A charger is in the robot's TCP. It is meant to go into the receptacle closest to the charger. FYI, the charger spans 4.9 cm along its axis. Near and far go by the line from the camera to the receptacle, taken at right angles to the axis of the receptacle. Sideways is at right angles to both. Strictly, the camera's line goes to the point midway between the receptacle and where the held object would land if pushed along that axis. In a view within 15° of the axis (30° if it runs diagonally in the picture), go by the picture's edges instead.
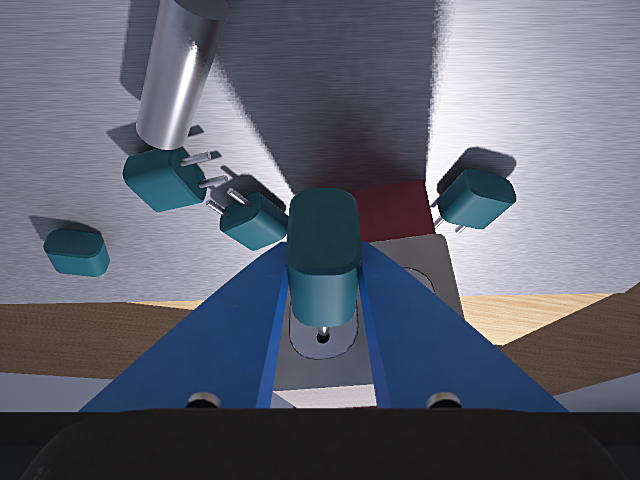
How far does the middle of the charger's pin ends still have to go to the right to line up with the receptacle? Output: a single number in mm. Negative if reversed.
-1.4
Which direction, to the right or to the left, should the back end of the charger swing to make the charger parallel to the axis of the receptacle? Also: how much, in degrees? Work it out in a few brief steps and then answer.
Tip at (323, 309)
30 mm back along its center line: (323, 262)
If it were straight, that would be at (303, 274)
The difference has a component of 23.1 px to the right
At about 2.95 px/mm, that's 23.1 / 2.95 = 7.8 mm
Its back end leans asin(7.8 / 30) = 15° that way, so its tip points to the left
Answer: 15° left
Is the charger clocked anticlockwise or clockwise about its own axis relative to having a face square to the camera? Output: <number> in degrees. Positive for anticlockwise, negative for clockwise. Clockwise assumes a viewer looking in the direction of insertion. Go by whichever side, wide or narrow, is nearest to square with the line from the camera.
0
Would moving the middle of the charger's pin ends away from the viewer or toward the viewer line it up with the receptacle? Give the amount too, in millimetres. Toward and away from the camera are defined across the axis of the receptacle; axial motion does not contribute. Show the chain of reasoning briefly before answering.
Tip at (323, 309), receptacle at (322, 315)
Gap along the axis ≈ 10.8 mm
Pushed straight in, it lands at (329, 319)
Its miss has a component of 7.0 px toward the viewer
Scale that way ≈ 2.17 px/mm
Offset = 7.0 / 2.17 = 3.2 mm
Answer: 3.2 mm away
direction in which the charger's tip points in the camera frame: [0.00, 0.67, 0.74]
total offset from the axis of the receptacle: 3.5 mm
